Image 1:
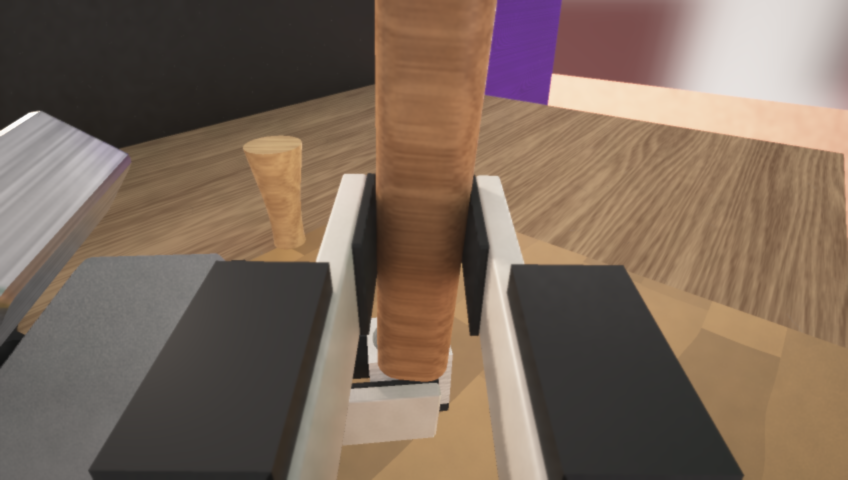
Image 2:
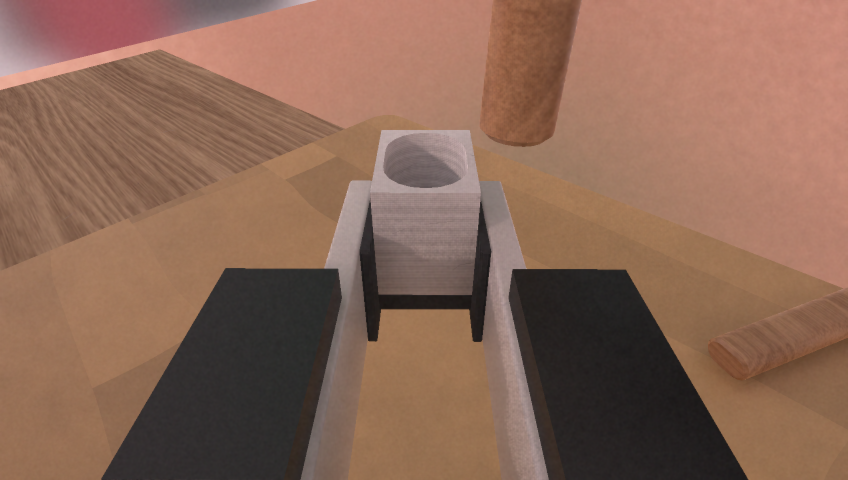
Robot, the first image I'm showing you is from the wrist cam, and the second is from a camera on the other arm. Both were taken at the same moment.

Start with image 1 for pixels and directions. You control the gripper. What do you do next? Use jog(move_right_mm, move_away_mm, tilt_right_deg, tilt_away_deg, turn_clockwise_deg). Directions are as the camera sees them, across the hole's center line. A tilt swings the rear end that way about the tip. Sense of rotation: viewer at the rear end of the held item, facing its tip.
jog(-1.2, 15.2, -2, 2, -12)
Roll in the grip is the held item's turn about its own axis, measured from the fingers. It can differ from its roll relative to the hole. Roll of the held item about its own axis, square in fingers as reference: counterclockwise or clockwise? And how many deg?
clockwise, 3.6 degrees
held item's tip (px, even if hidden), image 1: (412, 363)
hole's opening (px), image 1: (407, 335)
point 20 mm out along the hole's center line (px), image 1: (407, 284)
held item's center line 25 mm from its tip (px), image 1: (416, 293)
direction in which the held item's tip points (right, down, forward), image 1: [-0.06, 0.80, 0.60]
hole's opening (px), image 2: (425, 157)
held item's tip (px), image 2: (516, 127)
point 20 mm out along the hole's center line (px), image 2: (425, 38)
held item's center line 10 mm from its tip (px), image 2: (525, 66)
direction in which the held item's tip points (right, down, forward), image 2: [-0.03, 0.82, 0.58]
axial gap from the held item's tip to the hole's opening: 5.9 mm
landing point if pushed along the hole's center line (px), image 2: (512, 159)
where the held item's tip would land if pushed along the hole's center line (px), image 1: (412, 378)
